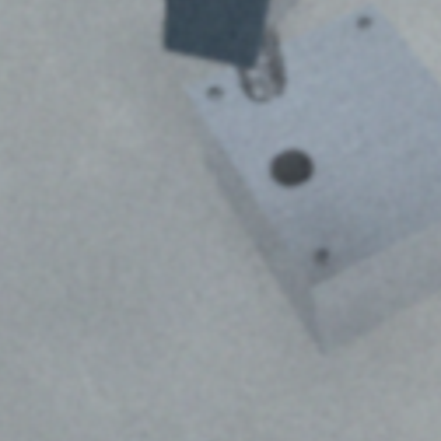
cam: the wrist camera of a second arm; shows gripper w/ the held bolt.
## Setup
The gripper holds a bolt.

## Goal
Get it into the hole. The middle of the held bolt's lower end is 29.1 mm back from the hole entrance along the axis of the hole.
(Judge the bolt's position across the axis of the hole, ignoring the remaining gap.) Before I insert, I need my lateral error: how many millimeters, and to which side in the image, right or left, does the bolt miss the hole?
3.0 mm, left
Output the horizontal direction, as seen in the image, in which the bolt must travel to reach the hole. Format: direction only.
right
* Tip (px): (264, 84)
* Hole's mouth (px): (291, 168)
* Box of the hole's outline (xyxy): [268, 149, 314, 187]
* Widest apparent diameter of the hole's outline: 46 px
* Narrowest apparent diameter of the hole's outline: 37 px
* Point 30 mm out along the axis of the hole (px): (279, 87)
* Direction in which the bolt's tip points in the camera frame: [0.04, 0.50, 0.86]
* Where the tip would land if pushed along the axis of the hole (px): (277, 162)
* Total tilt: 6°
